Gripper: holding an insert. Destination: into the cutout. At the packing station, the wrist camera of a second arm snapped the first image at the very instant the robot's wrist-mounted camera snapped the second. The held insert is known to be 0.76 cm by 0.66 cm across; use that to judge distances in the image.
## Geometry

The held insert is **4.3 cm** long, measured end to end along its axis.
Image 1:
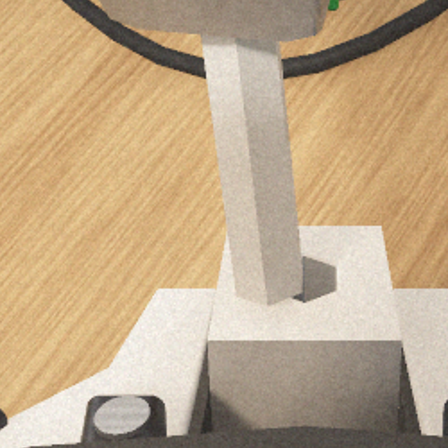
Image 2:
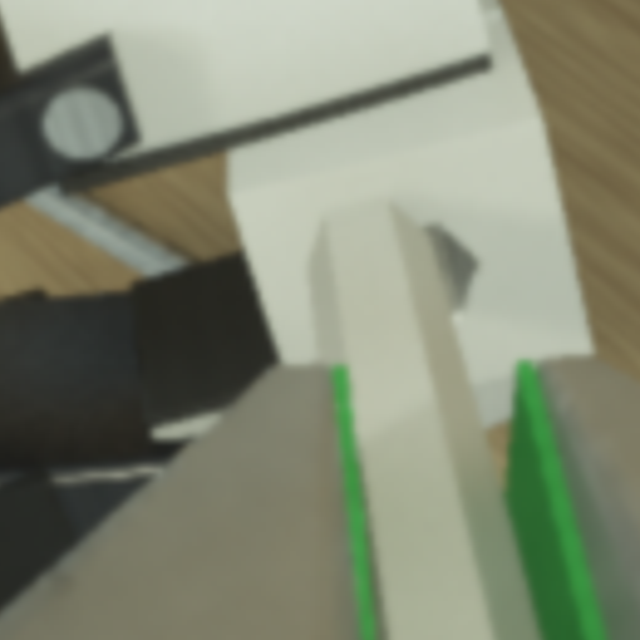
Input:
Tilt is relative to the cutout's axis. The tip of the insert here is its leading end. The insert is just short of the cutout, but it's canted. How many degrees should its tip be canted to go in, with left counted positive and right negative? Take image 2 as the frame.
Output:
-2°
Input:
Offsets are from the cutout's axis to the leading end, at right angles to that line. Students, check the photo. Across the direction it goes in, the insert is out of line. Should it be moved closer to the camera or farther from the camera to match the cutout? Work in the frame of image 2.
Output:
Farther
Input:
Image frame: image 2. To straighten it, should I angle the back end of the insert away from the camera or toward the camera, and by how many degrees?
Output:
Away from the camera, 5 degrees
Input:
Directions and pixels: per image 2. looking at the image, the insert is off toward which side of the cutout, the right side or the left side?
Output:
the left side
